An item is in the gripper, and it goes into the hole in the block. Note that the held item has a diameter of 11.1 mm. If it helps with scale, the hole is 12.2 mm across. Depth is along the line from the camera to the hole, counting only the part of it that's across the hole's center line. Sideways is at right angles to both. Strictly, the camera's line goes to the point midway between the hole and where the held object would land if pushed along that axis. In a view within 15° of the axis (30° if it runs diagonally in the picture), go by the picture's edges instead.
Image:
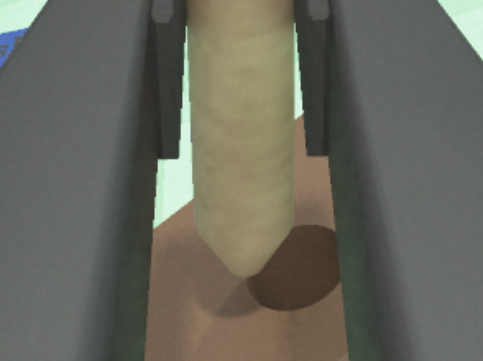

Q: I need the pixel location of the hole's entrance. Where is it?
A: [297, 266]
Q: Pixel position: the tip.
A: [244, 264]
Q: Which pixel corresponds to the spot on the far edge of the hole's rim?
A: [278, 233]
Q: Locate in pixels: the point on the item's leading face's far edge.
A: [239, 253]
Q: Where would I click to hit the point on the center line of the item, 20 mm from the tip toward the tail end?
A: [242, 119]
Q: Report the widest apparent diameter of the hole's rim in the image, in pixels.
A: 107
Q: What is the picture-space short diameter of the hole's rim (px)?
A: 79
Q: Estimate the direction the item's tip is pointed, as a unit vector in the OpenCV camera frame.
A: [0.01, 0.87, 0.49]
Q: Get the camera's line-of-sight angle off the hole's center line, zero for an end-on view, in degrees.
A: 44
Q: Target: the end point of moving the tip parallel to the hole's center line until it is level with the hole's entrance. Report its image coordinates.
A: [252, 277]
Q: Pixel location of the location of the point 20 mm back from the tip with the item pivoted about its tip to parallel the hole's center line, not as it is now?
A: [178, 145]
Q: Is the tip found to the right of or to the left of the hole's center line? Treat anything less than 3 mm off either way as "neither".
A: Left
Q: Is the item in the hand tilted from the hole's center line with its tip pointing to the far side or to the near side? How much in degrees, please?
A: 1° to the near side
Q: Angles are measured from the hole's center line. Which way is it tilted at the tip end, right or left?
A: left
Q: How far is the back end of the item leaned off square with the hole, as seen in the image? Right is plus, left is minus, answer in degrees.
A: 21°
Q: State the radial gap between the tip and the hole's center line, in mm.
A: 5.4
